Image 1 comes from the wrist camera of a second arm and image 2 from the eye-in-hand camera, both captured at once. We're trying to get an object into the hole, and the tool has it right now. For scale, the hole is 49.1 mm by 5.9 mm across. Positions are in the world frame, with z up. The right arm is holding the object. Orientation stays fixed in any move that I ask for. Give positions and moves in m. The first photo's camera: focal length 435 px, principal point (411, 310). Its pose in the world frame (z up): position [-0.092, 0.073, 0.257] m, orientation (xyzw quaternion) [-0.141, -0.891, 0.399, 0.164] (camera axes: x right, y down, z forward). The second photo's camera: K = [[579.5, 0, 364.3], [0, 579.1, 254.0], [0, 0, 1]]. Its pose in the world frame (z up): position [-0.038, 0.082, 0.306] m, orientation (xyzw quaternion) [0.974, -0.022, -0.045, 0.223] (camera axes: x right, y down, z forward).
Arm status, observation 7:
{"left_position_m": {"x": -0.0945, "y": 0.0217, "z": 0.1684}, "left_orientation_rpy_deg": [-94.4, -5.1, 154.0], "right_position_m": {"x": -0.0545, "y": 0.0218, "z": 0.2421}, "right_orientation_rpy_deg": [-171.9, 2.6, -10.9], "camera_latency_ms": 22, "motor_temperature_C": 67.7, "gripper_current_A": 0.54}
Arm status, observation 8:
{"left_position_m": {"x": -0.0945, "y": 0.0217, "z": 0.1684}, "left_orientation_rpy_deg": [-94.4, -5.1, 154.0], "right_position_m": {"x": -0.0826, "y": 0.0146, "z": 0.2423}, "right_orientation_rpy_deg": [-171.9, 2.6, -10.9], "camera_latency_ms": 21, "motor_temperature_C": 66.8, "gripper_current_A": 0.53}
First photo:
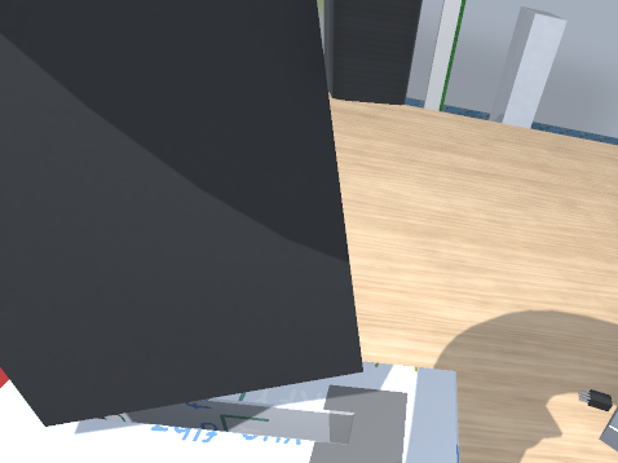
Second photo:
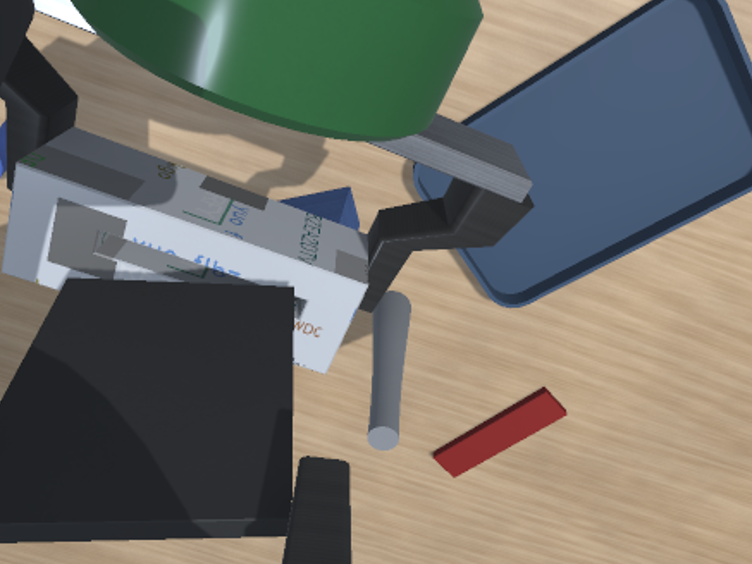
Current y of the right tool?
0.0146 m
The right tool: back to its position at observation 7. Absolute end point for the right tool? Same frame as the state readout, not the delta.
{"x": -0.0545, "y": 0.0218, "z": 0.2421}
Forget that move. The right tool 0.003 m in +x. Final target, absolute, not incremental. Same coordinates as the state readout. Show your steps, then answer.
Now at {"x": -0.0826, "y": 0.0146, "z": 0.2423}
Move by {"x": 0.0030, "y": 0.0000, "z": 0.0000}
x: -0.0826 + 0.0030 = -0.0796
y: 0.0146 + 0.0000 = 0.0146
z: 0.2423 + 0.0000 = 0.2423
Answer: {"x": -0.0796, "y": 0.0146, "z": 0.2423}
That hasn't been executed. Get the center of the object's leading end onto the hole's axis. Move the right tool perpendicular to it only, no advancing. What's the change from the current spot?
{"x": 0.0024, "y": -0.0007, "z": -0.0002}
